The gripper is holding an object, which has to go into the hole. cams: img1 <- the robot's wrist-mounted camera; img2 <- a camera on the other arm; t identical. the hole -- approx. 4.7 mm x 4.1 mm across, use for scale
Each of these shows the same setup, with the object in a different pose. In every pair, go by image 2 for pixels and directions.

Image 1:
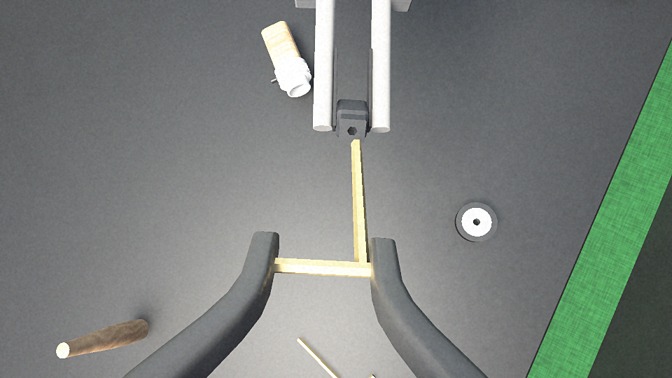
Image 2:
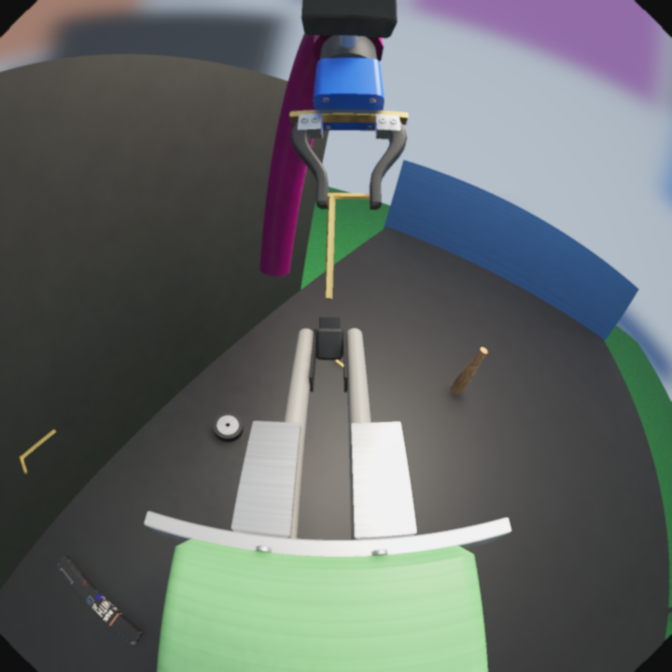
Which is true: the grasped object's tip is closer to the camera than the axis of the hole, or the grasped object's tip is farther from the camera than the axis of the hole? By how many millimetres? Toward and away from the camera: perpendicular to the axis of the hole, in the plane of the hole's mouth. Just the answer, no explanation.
0.9 mm farther
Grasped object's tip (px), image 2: (328, 299)
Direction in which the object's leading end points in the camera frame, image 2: [-0.02, 0.99, -0.10]
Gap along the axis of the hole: 11.2 mm

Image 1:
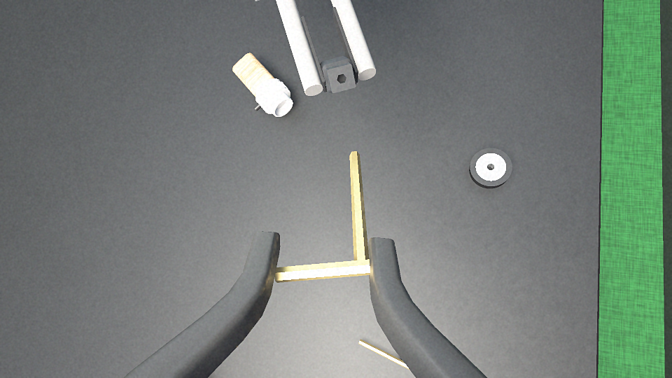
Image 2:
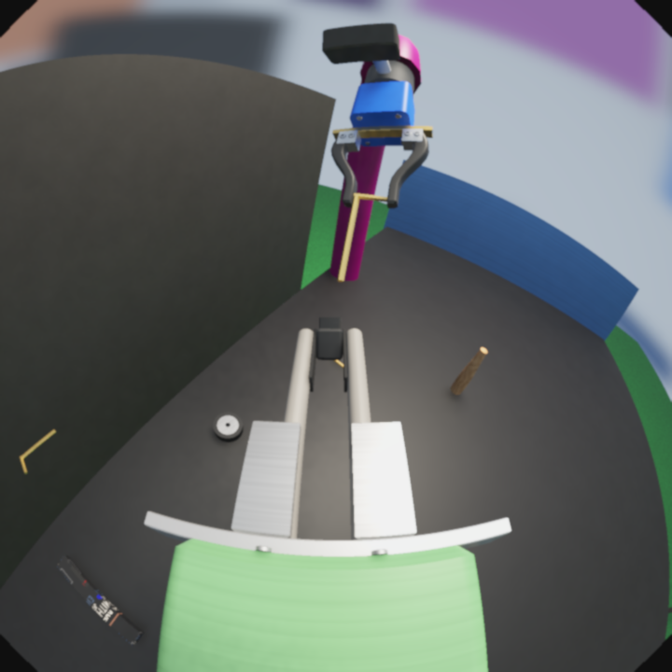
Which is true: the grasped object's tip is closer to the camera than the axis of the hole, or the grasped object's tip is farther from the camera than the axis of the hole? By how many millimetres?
28.3 mm farther
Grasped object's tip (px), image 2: (340, 281)
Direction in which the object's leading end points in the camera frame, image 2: [-0.18, 0.98, -0.09]
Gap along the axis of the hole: 27.7 mm

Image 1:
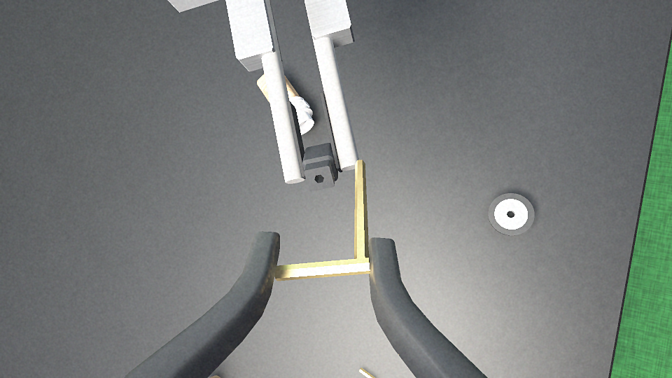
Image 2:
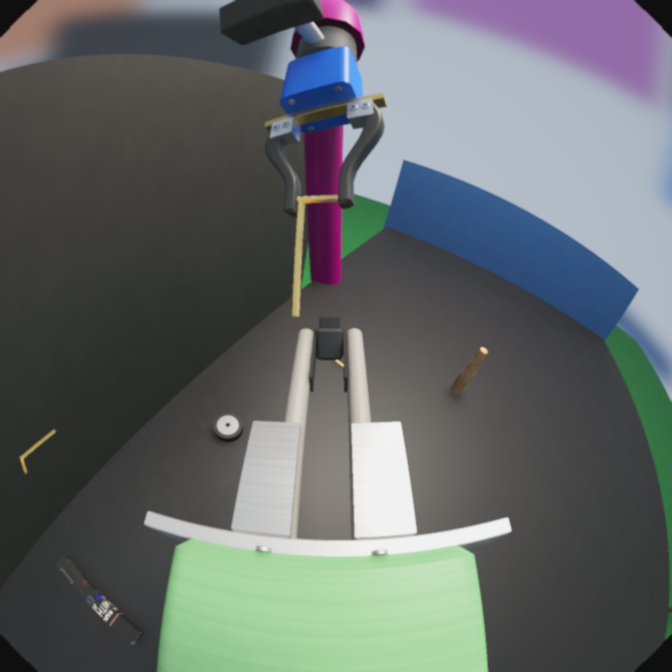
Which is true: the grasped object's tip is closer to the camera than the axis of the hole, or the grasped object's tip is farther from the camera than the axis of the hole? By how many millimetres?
1.1 mm closer
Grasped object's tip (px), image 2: (295, 316)
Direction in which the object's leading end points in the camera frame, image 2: [-0.03, 1.00, 0.05]
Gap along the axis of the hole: 0.3 mm

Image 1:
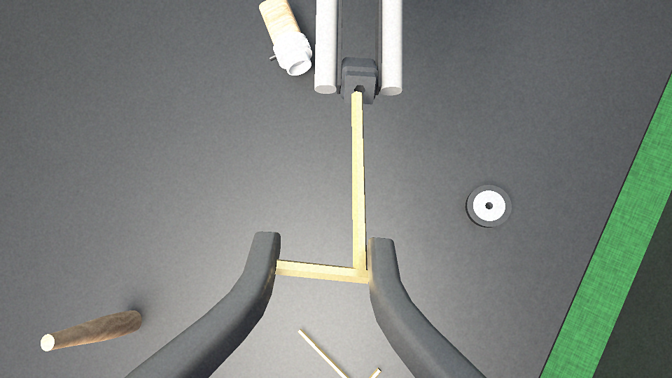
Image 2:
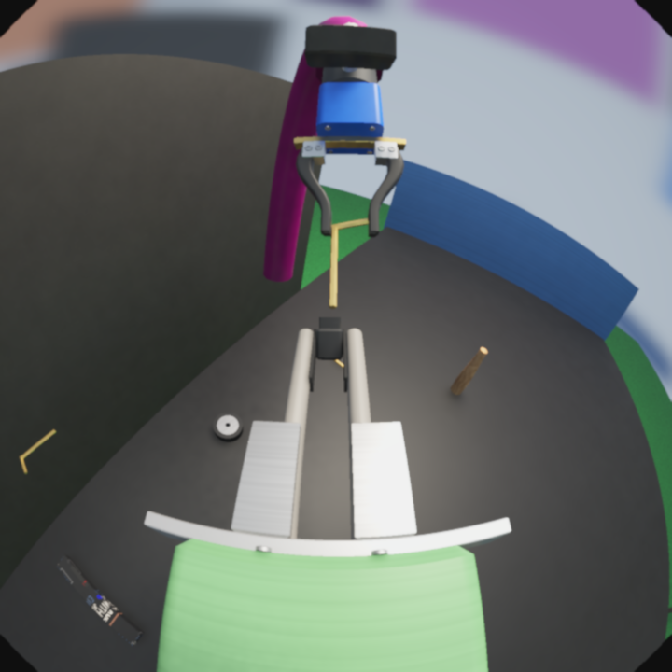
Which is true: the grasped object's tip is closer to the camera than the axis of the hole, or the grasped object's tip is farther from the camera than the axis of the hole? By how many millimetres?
0.2 mm closer
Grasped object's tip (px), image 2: (332, 307)
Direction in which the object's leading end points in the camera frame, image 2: [-0.01, 0.88, -0.47]
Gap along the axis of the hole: 6.1 mm
